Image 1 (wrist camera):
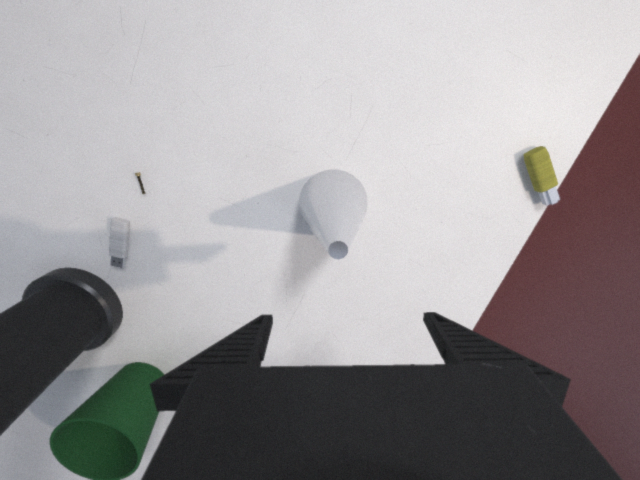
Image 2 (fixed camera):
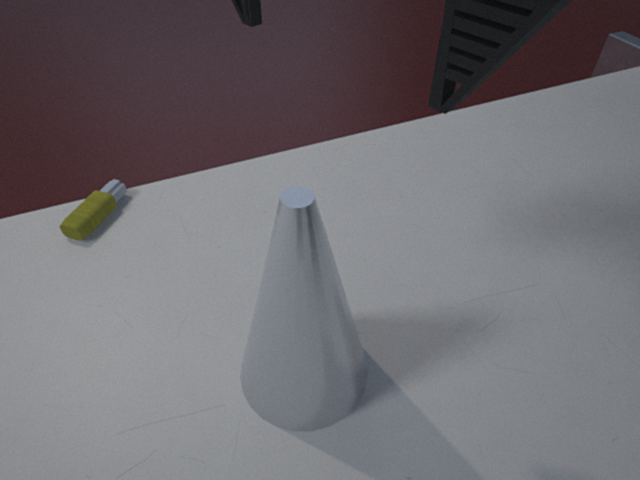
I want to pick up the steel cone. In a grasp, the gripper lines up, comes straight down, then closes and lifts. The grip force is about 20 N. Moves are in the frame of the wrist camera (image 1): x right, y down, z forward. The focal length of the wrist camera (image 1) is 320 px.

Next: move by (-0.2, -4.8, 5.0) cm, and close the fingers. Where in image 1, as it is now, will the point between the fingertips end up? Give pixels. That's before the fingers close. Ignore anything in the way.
(338, 225)

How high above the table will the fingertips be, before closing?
9.0 cm

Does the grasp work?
No.
